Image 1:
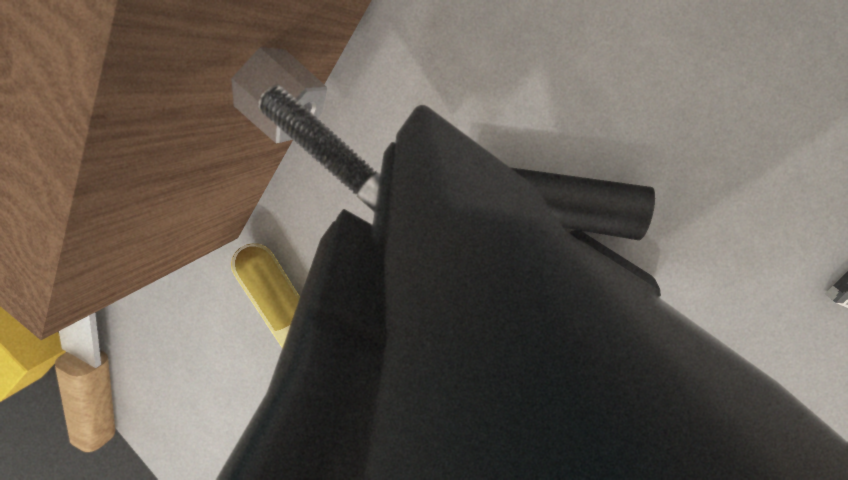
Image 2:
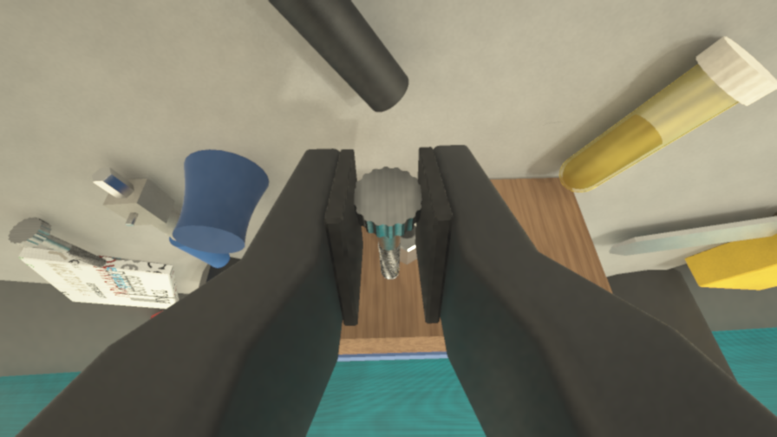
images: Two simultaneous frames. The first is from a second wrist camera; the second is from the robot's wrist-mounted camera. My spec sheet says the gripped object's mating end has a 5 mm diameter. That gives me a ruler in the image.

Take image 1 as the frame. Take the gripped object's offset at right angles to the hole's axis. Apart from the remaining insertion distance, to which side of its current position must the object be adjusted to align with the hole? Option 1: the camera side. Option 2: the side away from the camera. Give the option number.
2
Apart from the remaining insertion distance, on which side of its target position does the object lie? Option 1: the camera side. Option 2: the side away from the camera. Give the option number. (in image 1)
1
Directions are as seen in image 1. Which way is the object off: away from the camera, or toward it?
toward
